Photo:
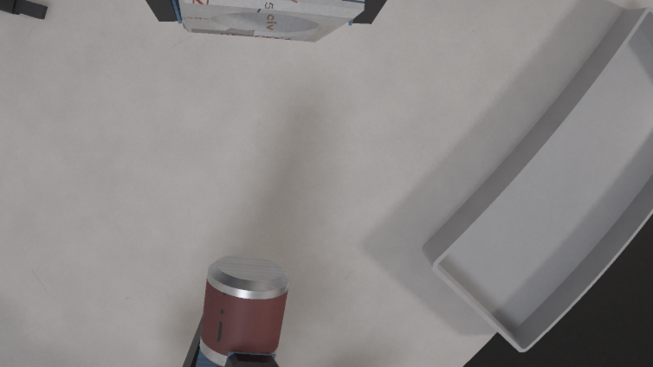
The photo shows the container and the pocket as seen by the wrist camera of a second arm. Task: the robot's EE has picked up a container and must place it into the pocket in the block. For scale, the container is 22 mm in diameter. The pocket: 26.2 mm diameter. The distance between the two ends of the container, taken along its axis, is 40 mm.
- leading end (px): (249, 267)
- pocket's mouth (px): (264, 25)
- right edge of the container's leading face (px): (283, 271)
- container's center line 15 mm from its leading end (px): (242, 315)
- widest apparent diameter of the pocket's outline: 107 px
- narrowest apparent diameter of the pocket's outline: 21 px
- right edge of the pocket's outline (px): (318, 29)
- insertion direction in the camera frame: [0.06, -1.00, -0.03]
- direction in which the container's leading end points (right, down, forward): [0.13, -0.99, -0.09]
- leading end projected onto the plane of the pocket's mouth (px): (264, 31)
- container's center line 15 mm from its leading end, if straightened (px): (246, 317)
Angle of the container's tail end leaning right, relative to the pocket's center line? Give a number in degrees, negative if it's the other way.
-4.3
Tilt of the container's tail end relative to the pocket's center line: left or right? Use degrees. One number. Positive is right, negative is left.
-4.3
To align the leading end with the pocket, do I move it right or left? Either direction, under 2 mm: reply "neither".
neither
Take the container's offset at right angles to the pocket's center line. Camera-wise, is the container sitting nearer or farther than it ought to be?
farther
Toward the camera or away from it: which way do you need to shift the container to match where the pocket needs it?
Toward
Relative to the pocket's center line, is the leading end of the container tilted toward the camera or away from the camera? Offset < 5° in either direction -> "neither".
neither
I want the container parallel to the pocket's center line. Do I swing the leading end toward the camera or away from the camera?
away
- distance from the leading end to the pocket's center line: 7.6 mm
